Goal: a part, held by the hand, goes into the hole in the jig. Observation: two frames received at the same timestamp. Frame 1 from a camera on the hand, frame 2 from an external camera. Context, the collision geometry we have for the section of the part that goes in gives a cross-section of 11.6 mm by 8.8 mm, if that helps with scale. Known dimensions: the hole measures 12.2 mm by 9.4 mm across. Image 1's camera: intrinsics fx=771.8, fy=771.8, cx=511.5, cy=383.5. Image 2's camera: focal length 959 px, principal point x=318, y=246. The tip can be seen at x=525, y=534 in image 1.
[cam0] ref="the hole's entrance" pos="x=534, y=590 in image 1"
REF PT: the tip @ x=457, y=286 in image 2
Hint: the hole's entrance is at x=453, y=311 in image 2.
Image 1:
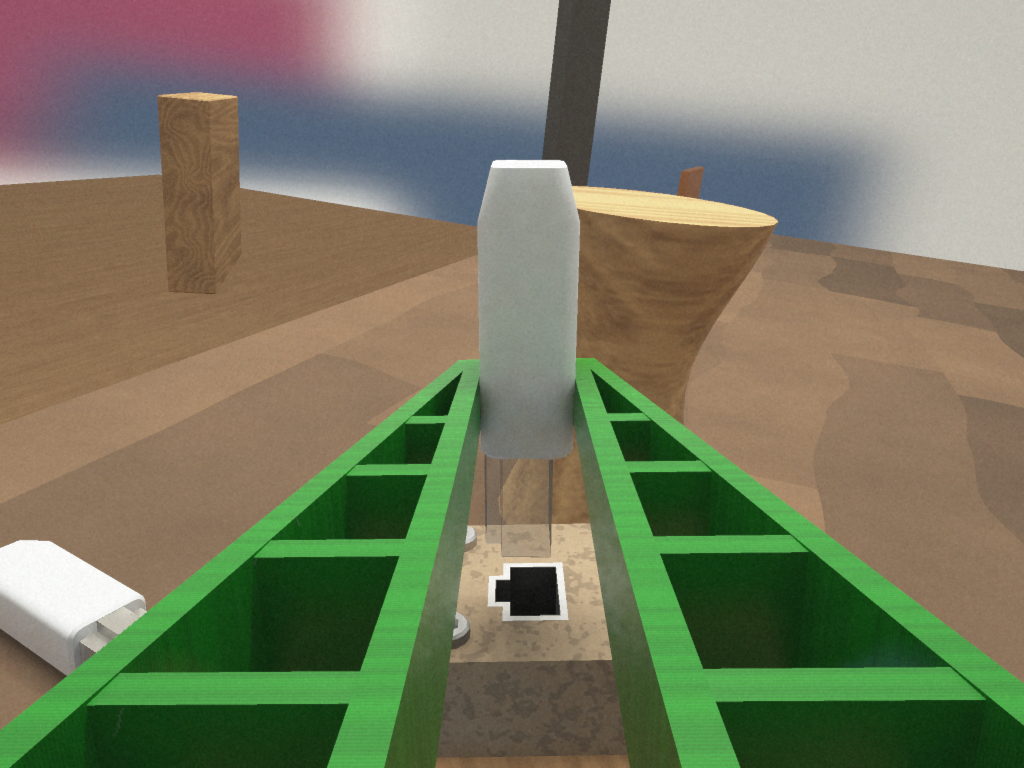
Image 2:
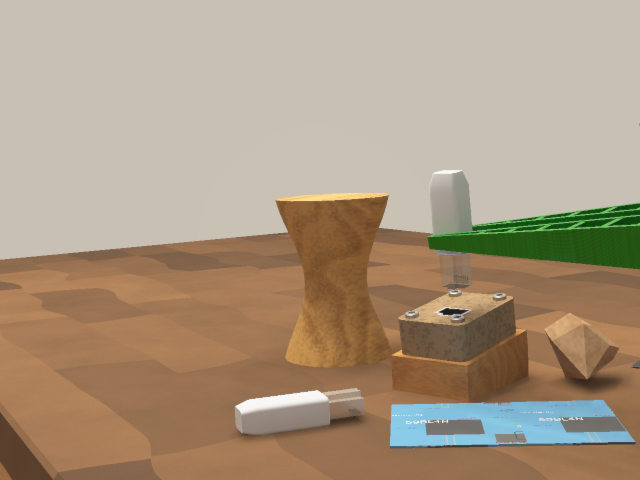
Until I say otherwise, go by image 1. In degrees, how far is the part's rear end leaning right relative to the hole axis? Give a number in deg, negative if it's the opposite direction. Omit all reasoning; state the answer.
1
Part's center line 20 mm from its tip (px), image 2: x=453, y=240
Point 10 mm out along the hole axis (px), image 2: x=451, y=289
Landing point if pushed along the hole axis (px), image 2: x=459, y=312
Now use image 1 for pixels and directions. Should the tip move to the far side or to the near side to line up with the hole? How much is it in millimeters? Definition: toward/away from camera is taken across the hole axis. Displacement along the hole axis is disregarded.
4.1 mm to the far side
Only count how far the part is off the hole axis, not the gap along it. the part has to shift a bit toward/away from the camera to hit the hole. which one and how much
away, 4.1 mm
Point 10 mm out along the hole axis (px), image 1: x=533, y=532
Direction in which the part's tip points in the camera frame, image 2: [0.11, 0.98, 0.18]
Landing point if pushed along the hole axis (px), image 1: x=526, y=607
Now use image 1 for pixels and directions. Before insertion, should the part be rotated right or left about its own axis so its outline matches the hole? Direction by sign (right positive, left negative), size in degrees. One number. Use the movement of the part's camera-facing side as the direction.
1
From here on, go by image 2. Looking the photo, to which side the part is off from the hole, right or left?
Right
